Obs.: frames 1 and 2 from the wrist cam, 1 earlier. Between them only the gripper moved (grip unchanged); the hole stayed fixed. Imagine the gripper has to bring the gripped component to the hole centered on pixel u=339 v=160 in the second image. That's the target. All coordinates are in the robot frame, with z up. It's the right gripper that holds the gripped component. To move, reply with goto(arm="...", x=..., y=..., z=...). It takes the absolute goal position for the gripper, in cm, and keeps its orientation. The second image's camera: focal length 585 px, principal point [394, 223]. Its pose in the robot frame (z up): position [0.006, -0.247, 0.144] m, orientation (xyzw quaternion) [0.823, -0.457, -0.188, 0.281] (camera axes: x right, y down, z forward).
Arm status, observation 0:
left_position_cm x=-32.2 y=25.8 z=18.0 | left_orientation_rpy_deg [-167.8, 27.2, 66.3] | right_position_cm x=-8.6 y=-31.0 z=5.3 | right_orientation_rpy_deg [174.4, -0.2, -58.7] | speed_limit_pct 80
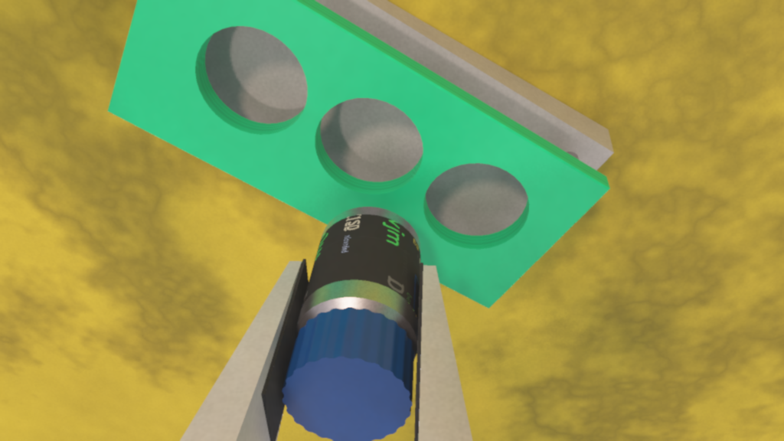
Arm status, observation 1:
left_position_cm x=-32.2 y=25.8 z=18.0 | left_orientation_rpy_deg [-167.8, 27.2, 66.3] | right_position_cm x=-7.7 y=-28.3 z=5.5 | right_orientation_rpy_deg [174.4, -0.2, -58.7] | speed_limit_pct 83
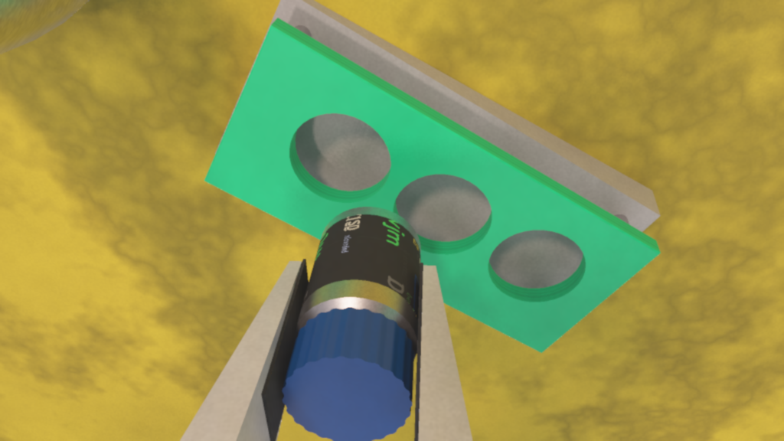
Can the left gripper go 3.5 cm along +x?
goto(arm="left", x=-28.7, y=25.8, z=18.0)

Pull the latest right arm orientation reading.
[174.4, -0.2, -58.7]

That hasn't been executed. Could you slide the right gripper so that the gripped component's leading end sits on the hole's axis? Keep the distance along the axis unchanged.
goto(arm="right", x=-7.0, y=-26.7, z=5.4)
